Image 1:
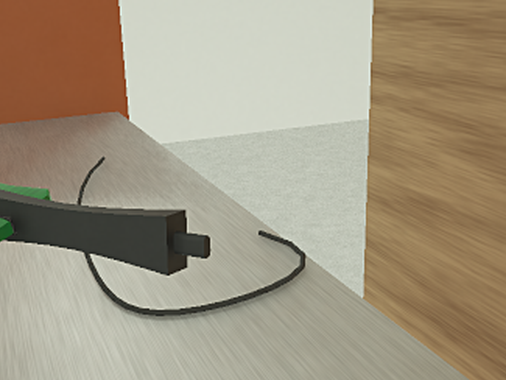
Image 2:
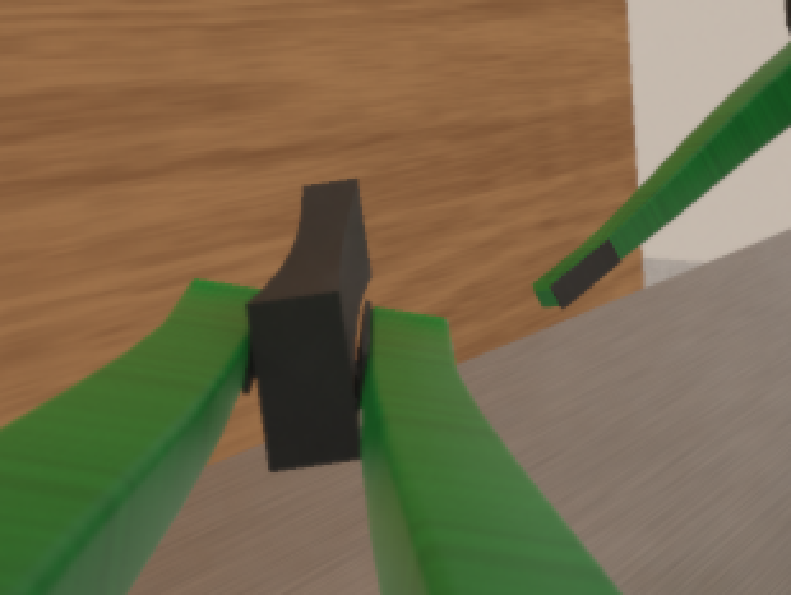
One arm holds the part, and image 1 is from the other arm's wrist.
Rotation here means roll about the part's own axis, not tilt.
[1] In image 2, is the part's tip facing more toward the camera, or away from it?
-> Away
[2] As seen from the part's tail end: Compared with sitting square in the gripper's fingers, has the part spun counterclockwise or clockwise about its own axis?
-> Counterclockwise
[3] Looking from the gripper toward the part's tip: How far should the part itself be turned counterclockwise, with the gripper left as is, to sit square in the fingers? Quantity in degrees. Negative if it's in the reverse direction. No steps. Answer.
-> -17
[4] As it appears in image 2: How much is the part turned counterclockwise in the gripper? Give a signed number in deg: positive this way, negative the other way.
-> 17
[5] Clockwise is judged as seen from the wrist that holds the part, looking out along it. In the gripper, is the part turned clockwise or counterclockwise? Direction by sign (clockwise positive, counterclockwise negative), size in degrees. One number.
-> -17
